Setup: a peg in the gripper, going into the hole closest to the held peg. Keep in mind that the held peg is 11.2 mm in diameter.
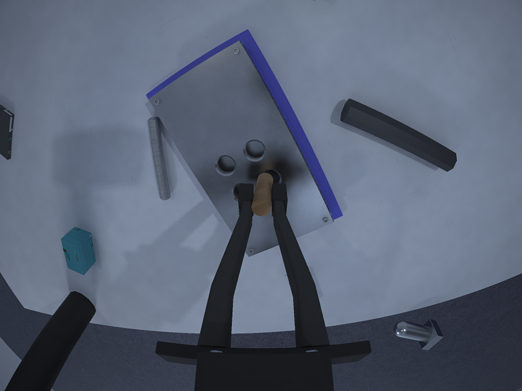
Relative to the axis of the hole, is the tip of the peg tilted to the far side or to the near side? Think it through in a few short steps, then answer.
Tip at (265, 180)
30 mm back along its center line: (262, 199)
If it were straight, that would be at (262, 197)
The difference has a component of 2.3 px to the far side
At about 1.48 px/mm, that's 2.3 / 1.48 = 1.6 mm
Its tail end leans asin(1.6 / 30) = 3° that way, so its tip points to the near side
Final answer: near side
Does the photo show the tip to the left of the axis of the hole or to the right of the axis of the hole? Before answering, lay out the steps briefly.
Tip at (265, 180), hole at (270, 179)
Gap along the axis ≈ 2.0 mm
Pushed straight in, it lands at (265, 179)
Its miss has a component of 5.2 px left
Scale that way ≈ 1.39 px/mm
Offset = 5.2 / 1.39 = 3.7 mm
Final answer: left
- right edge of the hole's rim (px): (279, 180)
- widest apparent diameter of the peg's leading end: 16 px
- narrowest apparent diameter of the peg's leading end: 14 px
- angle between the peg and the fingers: 16°
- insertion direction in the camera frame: [0.07, -0.41, 0.91]
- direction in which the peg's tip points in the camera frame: [0.08, -0.45, 0.89]
